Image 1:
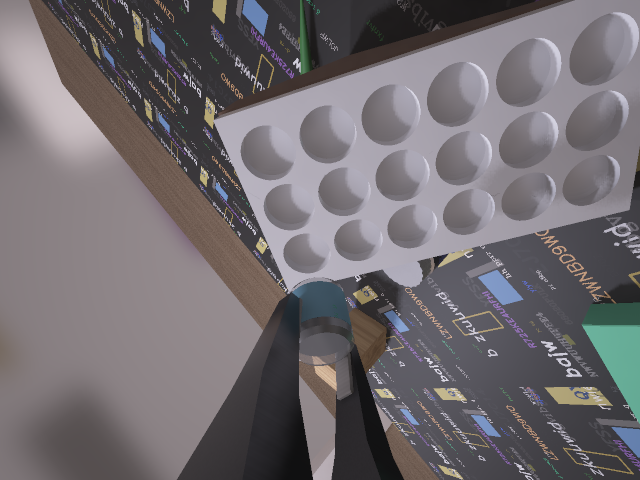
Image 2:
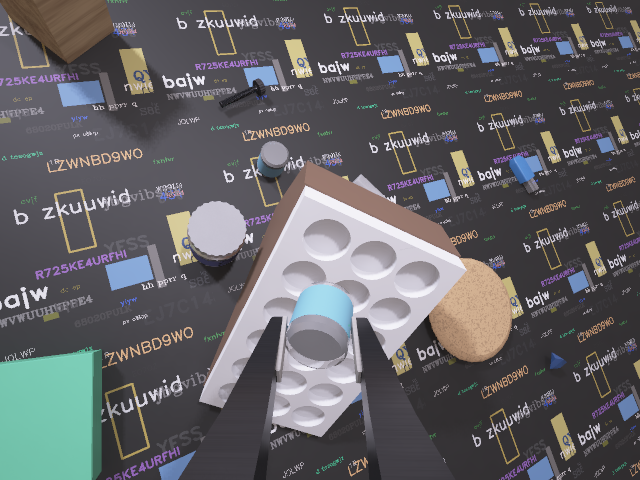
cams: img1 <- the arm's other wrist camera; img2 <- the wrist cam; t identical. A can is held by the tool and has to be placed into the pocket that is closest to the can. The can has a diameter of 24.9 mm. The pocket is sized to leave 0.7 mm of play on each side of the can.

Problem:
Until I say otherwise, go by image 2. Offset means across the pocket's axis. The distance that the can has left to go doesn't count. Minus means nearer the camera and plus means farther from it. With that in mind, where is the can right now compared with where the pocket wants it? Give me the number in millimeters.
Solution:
+7.6 mm
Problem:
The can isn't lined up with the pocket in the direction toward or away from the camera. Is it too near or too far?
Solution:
Too far
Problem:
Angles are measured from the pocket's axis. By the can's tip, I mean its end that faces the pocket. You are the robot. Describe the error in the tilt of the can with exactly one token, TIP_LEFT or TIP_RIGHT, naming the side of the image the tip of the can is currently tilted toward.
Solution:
TIP_RIGHT
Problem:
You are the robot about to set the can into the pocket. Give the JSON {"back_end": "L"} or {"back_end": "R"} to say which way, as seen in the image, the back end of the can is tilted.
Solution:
{"back_end": "L"}
